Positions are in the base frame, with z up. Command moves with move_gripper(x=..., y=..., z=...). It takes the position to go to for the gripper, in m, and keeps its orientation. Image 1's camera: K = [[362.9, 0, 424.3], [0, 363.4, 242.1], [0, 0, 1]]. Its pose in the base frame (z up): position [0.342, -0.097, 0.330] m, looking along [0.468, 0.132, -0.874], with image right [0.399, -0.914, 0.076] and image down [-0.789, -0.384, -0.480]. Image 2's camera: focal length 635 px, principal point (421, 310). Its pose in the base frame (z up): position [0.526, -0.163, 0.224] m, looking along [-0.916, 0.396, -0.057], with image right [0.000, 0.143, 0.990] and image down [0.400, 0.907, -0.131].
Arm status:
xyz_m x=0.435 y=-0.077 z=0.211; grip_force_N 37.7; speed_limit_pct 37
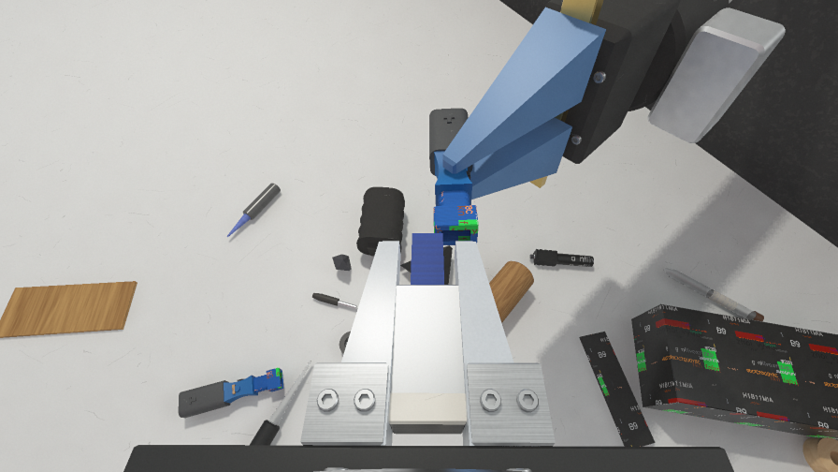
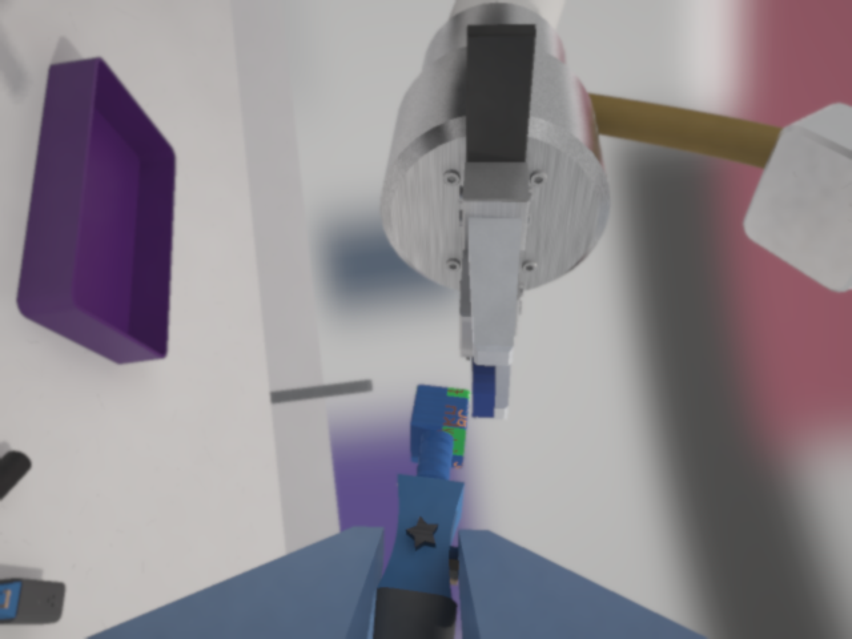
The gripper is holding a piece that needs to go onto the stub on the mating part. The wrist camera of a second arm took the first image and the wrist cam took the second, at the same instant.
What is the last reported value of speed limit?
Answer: 37%

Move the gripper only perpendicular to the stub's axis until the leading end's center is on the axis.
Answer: move_gripper(x=0.432, y=-0.066, z=0.219)
